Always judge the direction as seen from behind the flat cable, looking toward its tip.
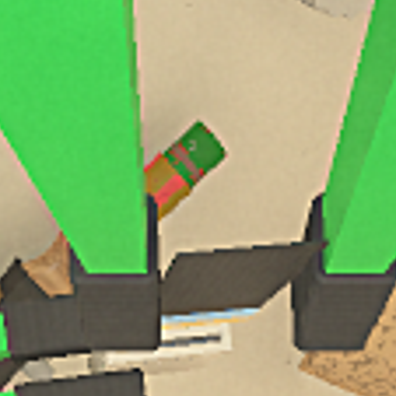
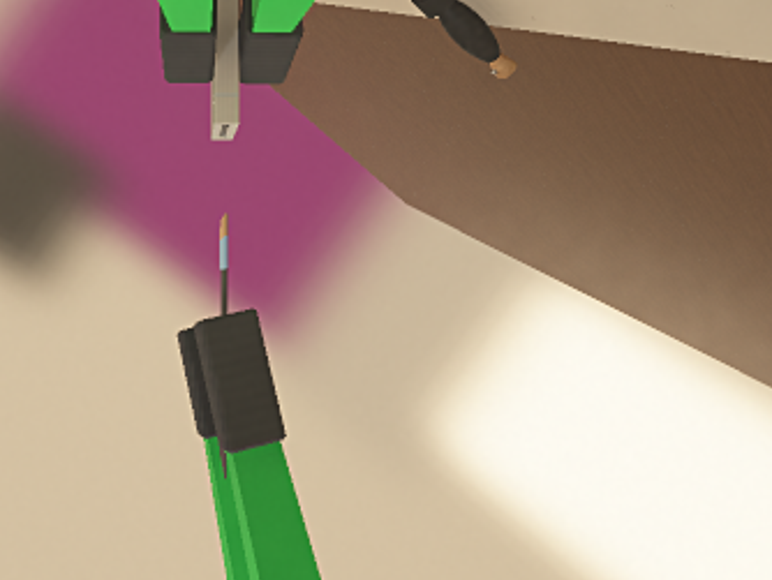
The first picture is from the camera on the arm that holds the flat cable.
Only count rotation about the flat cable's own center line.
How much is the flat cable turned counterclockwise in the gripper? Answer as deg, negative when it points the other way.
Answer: 7.0

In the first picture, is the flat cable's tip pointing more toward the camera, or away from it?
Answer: Away
